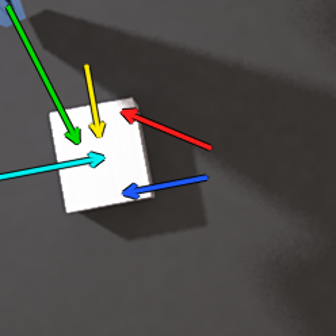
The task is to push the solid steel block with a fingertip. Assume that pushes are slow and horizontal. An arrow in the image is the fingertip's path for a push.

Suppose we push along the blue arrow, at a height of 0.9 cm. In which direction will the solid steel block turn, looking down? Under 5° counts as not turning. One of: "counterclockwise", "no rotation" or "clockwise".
clockwise
